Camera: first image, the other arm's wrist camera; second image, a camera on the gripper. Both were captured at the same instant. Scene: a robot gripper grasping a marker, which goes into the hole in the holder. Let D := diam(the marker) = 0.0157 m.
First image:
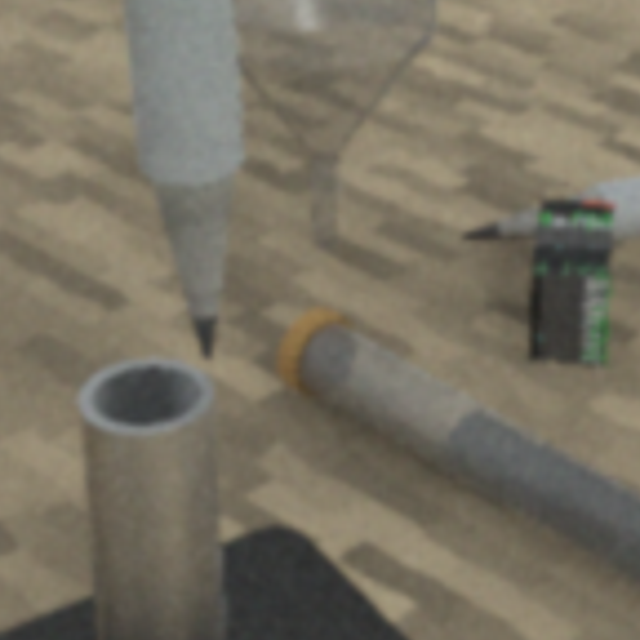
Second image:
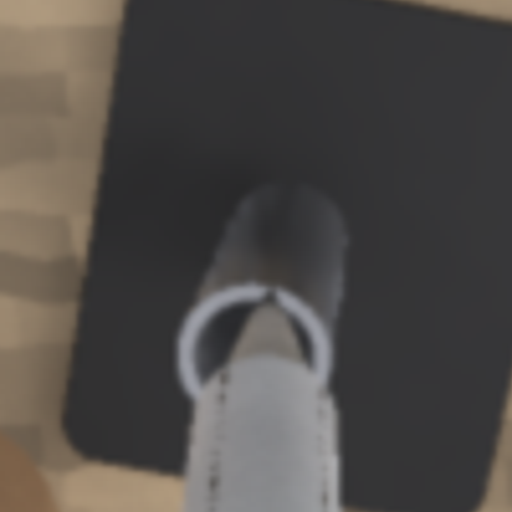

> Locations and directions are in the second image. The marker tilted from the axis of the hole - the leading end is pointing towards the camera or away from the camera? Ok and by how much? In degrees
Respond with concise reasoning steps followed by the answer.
If it were straight, the marker would be seen about 18° from end-on
It's seen about 22° from end-on
Its tail end leans 22 - 18 = 4° away from the camera, so its leading end points towards the camera
Final answer: Towards, 4°

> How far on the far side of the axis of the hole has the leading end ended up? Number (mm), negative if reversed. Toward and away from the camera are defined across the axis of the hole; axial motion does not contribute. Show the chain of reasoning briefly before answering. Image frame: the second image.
The second image: leading end at (270, 294), hole at (254, 357)
The first image: leading end at (207, 356), hole at (146, 395)
Let g be the gap along the axis, d the offset away from the second image's camera, and s the offset to the right in the second image
s ≈ -0.3 mm
In the second image it looks -8.7 mm out along the axis: 0.34 g + 0.94 d = -8.7
In the first image it looks 5.1 mm out along the axis: 0.84 g - 0.18 d - 0.51 s = 5.1
Solving: g = 3.6 mm, d = -10.6 mm
Final answer: -10.6

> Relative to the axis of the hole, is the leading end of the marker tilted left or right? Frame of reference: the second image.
Left
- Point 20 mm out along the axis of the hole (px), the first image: (139, 283)
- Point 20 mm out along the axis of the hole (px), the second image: (239, 410)
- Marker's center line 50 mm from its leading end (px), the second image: (262, 474)
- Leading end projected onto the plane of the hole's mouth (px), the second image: (272, 287)
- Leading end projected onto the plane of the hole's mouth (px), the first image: (208, 376)

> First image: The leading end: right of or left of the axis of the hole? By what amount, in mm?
Right, 9.8 mm
